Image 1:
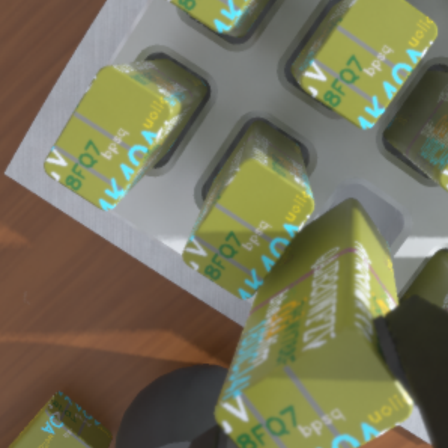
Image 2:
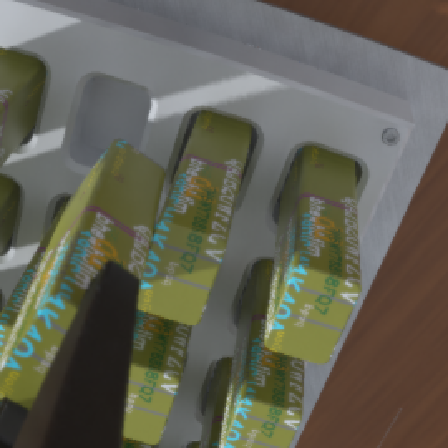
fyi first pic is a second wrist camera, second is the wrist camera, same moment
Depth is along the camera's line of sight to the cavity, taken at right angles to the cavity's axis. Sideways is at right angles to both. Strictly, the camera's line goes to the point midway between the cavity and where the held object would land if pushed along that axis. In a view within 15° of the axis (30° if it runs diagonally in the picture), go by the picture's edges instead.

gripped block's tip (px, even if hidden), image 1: (330, 250)
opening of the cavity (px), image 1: (351, 241)
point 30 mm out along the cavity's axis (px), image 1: (363, 271)
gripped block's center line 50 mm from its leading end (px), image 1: (321, 328)
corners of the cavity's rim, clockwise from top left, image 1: (351, 178), (411, 220), (351, 302), (291, 262)
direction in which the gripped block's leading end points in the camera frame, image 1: [0.10, -0.34, 0.94]
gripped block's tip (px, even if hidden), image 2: (116, 189)
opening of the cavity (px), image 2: (107, 129)
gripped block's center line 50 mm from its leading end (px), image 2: (85, 279)
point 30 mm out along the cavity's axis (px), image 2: (82, 171)
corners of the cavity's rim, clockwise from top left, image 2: (85, 74), (154, 95), (128, 182), (64, 162)
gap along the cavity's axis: 33.7 mm
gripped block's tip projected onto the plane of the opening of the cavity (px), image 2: (140, 140)
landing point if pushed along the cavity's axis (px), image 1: (321, 220)

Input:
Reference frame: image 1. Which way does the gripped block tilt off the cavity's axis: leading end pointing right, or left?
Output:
right

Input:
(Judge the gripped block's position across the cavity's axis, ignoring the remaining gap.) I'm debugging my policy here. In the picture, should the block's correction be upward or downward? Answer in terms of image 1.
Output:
Downward

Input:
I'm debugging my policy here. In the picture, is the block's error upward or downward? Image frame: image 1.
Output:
Upward

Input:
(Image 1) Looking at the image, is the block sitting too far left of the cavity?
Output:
Yes

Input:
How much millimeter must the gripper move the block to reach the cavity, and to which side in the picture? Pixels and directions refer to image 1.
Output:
8.6 mm to the right

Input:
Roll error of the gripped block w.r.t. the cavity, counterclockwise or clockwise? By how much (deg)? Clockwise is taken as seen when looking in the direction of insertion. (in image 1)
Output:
clockwise, 20 degrees

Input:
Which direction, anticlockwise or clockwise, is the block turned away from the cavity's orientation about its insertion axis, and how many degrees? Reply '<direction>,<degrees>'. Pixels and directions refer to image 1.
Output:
clockwise,20

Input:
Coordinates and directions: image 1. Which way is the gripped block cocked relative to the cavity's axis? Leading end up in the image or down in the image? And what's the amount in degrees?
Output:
up, 1 degree

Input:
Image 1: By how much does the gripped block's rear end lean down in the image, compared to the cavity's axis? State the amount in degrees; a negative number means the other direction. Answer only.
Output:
1
